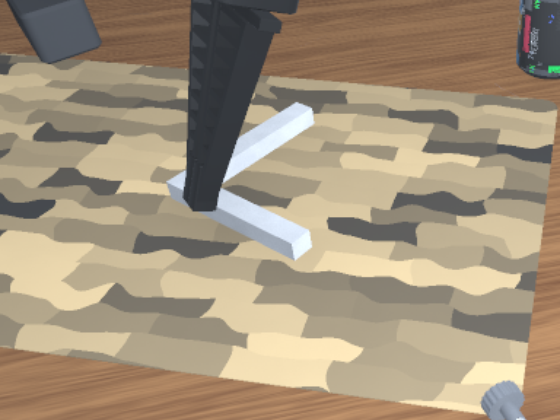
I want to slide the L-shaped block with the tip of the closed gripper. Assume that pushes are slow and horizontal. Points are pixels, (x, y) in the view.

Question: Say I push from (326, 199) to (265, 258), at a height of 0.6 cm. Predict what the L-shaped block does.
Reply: It slides, and turns clockwise by about 20° (seen from above).
